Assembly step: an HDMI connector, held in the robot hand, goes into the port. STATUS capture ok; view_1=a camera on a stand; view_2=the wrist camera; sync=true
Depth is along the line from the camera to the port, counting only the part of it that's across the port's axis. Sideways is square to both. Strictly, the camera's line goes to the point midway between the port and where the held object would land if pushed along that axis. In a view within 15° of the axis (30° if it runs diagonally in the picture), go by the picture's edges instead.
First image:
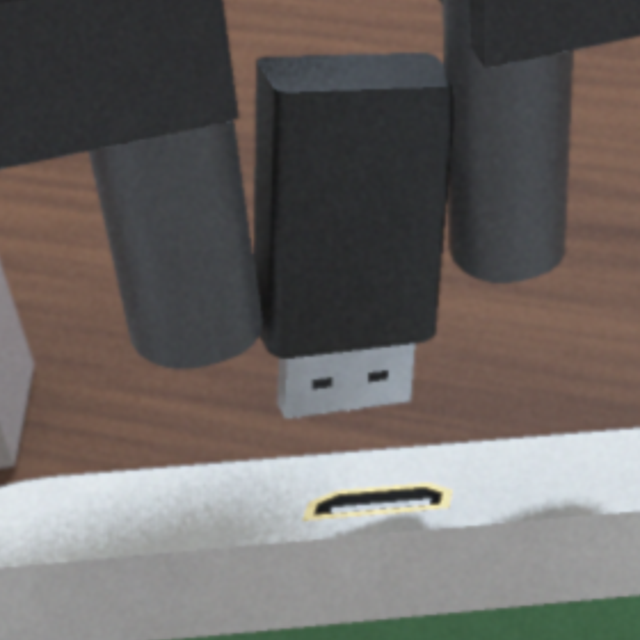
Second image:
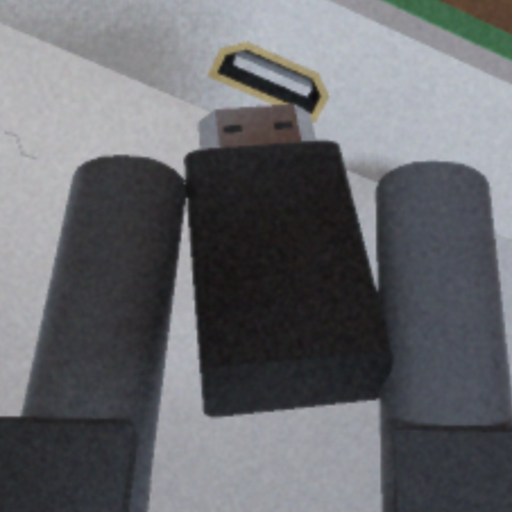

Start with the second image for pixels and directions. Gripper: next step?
Tilt the HDMI connector's rear end 9° left and 14° towards the camera, pivoting on its tip. Turn it 25° clockwise, as seen from its rear end. Shift the HDMI connector 2 mm right. Then slide it straight in.

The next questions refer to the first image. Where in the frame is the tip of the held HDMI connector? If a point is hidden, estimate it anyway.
(342, 399)

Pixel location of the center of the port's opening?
(379, 500)

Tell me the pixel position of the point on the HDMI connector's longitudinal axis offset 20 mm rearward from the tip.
(349, 246)

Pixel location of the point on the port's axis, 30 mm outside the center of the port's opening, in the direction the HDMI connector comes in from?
(333, 258)

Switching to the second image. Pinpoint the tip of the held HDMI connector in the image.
(254, 119)

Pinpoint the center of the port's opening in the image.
(272, 78)

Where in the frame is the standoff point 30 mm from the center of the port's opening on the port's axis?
(266, 184)

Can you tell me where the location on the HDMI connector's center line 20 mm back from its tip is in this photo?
(273, 234)

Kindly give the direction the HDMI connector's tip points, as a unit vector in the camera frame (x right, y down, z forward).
[-0.15, -0.63, 0.76]

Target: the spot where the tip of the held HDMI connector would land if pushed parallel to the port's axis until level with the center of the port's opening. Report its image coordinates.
(258, 77)

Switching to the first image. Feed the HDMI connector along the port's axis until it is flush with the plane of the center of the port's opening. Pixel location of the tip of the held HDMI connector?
(363, 504)

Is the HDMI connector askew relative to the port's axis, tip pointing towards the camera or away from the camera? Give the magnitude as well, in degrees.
12° away

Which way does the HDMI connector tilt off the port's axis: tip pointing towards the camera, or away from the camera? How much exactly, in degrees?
12° away
